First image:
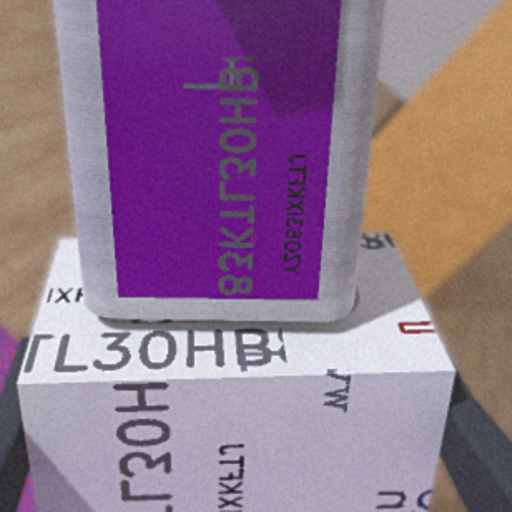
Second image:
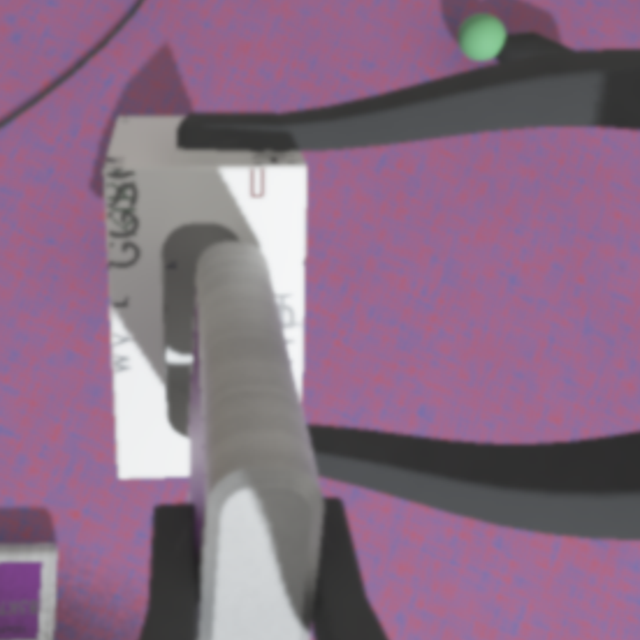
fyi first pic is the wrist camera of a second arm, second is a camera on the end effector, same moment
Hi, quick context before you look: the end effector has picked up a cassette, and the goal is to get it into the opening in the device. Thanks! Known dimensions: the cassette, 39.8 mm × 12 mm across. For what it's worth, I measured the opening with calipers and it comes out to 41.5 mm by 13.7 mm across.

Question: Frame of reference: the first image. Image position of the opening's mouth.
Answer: (226, 291)

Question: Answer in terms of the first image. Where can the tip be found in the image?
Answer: (218, 299)

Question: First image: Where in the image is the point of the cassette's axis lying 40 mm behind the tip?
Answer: (219, 44)

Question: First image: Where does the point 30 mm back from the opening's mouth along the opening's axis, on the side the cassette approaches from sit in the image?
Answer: (228, 116)

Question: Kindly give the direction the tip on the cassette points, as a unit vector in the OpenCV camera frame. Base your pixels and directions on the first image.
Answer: [-0.01, 0.91, 0.42]

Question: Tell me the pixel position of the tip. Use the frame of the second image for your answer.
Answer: (227, 346)

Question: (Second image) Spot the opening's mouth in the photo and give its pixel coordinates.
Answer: (203, 335)

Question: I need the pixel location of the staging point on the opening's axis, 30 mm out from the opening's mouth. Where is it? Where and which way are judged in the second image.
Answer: (206, 430)

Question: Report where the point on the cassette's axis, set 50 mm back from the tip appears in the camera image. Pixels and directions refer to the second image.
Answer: (246, 537)

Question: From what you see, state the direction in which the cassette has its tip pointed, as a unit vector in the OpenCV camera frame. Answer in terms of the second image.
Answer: [-0.08, -0.31, 0.95]

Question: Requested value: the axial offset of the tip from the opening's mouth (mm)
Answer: 1.8 mm

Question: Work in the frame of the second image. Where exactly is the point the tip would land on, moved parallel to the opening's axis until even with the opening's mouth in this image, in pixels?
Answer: (226, 341)

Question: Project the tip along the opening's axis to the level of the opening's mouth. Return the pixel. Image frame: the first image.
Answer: (218, 308)

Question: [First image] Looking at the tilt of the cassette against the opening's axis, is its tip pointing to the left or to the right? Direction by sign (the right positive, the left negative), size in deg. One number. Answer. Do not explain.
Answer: 0

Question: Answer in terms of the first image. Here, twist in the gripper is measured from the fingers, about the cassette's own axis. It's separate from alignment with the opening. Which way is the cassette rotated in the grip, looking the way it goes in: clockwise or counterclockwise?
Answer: clockwise

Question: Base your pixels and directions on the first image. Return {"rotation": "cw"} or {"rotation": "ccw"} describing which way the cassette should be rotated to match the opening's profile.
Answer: {"rotation": "ccw"}

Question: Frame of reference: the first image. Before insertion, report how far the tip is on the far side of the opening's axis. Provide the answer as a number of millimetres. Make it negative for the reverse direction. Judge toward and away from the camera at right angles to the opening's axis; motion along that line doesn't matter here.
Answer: -4.1

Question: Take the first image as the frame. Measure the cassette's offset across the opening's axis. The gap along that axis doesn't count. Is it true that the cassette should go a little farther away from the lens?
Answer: Yes

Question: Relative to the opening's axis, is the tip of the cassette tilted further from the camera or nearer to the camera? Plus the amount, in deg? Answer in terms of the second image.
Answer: 0 deg
